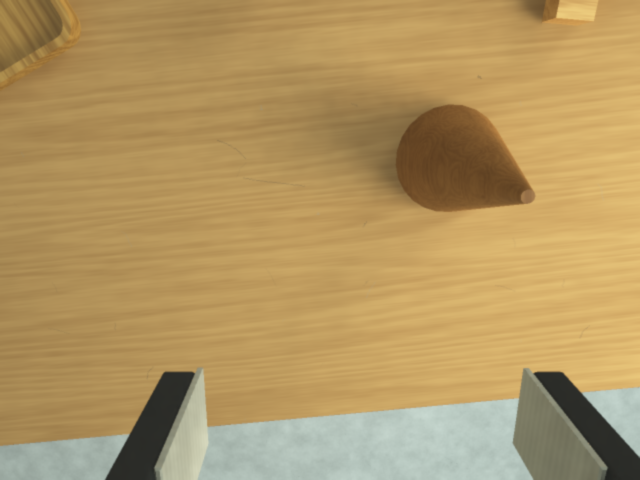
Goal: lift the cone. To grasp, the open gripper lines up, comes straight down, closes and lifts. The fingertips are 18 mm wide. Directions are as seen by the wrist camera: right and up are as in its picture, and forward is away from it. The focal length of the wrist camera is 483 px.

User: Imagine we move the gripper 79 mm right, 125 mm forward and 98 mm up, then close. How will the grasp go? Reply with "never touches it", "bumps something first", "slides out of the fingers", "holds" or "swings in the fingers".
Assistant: never touches it

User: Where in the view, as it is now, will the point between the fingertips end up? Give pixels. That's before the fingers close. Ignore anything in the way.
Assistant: (510, 99)

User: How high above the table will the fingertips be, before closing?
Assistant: 99 mm

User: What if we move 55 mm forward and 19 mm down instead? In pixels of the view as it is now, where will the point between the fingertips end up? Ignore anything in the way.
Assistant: (347, 405)

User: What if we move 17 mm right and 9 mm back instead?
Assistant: (461, 422)
